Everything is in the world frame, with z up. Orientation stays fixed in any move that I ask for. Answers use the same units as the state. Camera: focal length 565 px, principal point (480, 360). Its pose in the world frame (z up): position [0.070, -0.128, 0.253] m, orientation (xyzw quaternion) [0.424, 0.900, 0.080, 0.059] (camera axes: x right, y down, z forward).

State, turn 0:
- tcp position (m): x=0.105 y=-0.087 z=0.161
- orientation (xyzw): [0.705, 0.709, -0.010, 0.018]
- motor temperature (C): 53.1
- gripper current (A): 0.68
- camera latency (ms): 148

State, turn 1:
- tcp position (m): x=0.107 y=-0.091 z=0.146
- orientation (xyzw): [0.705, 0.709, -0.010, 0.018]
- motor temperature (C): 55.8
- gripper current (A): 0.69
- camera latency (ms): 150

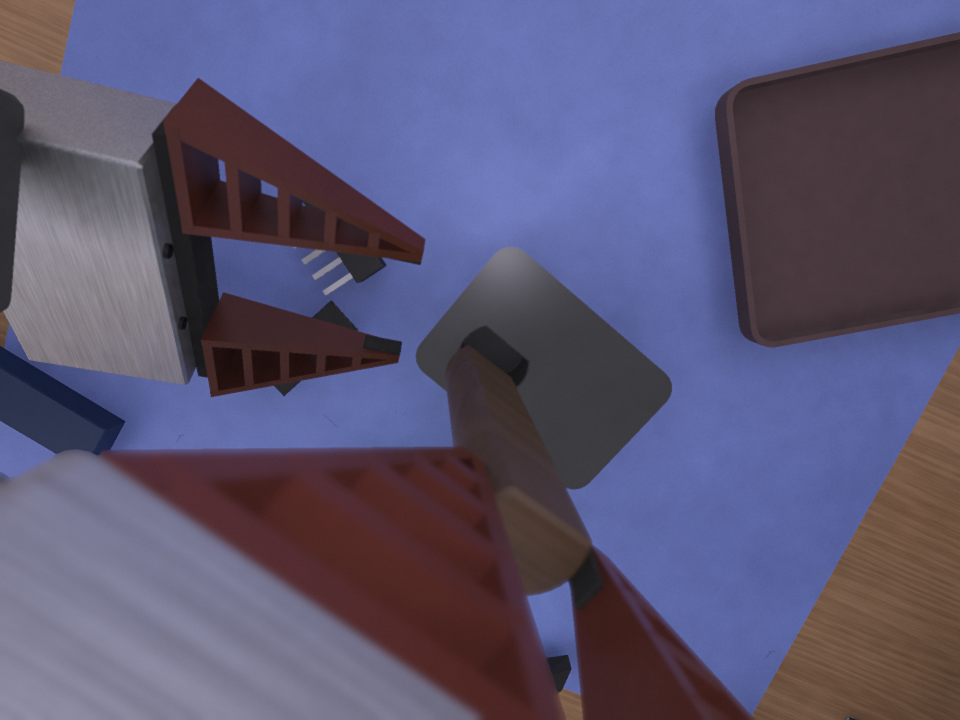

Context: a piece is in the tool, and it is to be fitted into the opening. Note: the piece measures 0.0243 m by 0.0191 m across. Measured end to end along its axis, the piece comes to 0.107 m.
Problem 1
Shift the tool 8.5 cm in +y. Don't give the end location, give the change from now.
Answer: x=0.000 y=0.085 z=0.000
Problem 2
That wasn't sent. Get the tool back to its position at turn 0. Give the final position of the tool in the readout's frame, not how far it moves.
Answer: x=0.105 y=-0.087 z=0.161
